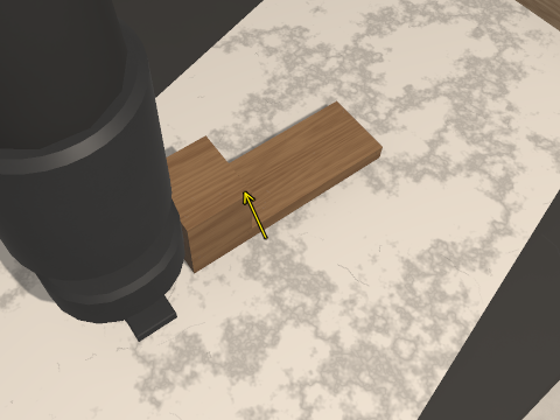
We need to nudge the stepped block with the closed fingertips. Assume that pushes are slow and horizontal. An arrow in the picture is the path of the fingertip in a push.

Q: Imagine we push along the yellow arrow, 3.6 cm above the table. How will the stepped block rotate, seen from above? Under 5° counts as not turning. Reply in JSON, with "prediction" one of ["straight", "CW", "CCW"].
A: {"prediction": "straight"}

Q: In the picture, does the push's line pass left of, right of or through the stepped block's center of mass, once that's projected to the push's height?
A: Through it

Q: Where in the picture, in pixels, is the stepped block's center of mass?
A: (236, 190)

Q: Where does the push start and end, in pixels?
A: From (265, 237) to (245, 192)
